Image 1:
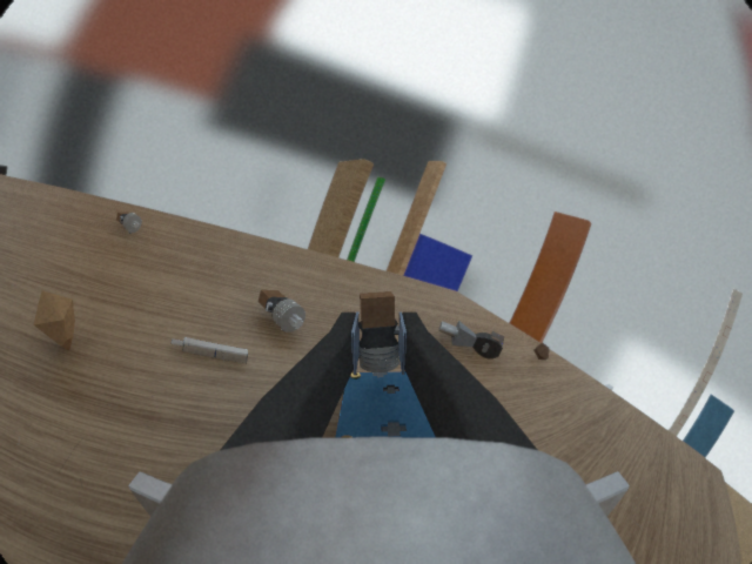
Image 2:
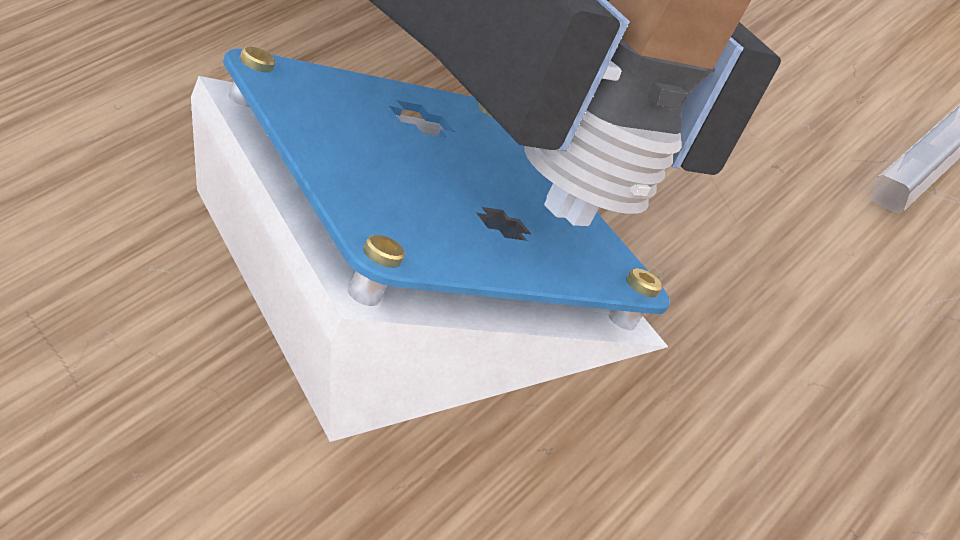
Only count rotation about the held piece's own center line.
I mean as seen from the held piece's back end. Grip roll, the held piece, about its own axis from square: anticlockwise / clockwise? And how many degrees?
8° anticlockwise
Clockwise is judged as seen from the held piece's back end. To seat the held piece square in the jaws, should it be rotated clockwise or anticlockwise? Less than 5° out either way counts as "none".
Clockwise
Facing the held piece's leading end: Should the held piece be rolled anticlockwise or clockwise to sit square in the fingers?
Anticlockwise
